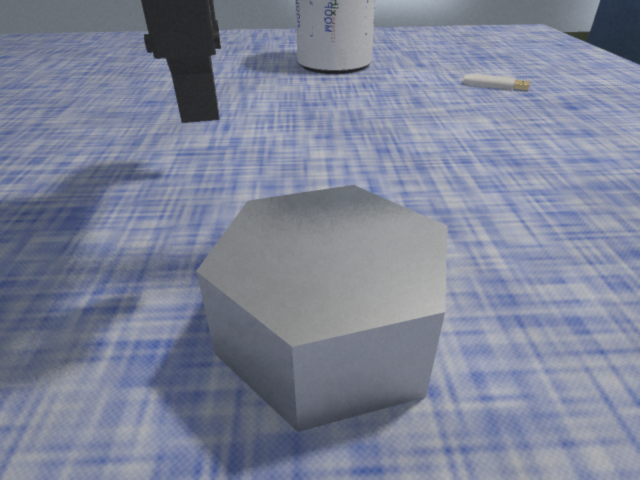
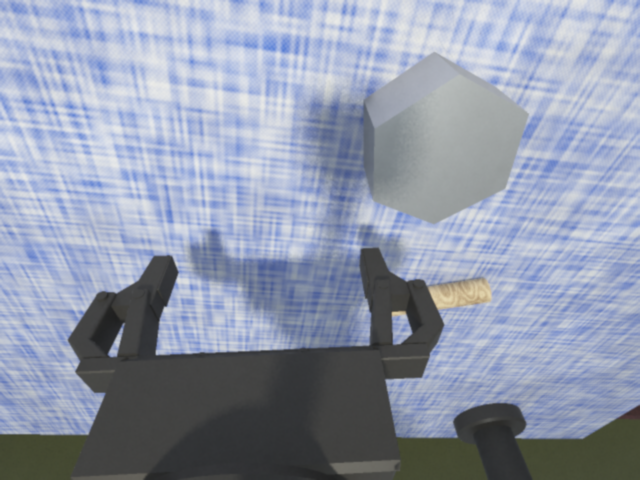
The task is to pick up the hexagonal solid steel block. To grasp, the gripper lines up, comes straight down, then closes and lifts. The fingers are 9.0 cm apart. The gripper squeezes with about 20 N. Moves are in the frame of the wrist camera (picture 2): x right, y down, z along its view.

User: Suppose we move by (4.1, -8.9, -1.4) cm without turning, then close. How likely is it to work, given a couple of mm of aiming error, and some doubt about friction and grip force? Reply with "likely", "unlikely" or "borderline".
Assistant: unlikely
